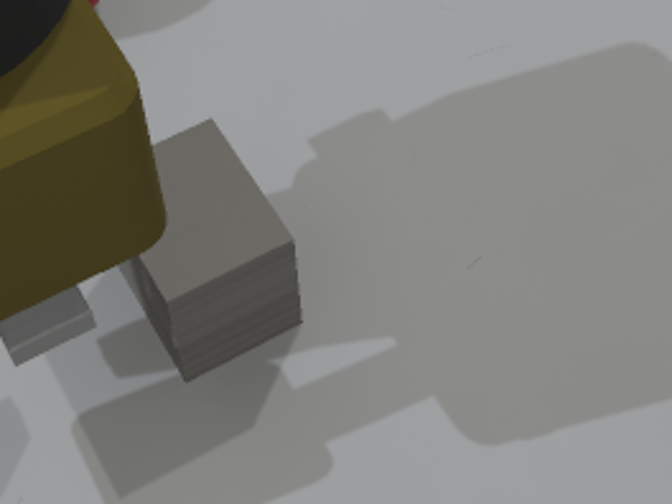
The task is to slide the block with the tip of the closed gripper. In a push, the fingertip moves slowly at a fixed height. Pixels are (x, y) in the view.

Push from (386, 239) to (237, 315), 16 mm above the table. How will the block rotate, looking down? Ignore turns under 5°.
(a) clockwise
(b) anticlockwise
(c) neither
a
